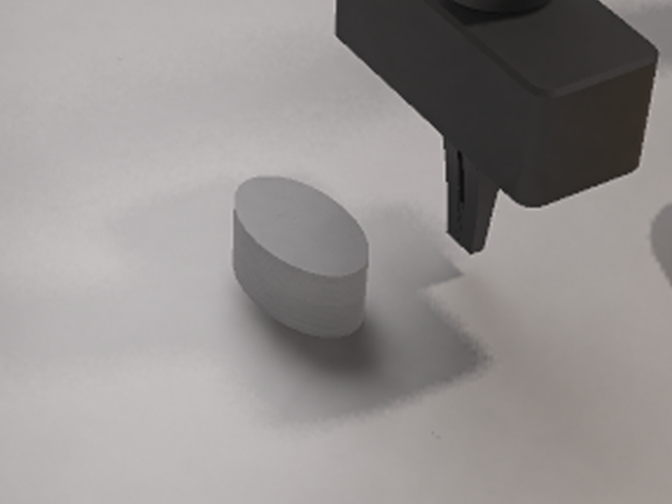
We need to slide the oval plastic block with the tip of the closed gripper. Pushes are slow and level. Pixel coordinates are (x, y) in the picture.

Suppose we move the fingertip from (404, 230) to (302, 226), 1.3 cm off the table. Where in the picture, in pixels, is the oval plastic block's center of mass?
(299, 255)

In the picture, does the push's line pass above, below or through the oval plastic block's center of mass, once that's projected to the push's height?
Above it

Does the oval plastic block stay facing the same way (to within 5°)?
No
